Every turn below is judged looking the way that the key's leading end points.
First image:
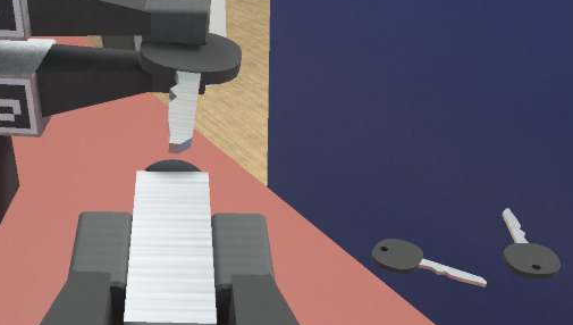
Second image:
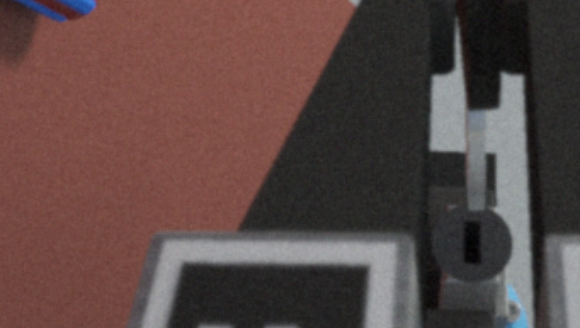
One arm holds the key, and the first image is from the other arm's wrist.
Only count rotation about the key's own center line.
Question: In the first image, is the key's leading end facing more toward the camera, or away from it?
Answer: Toward
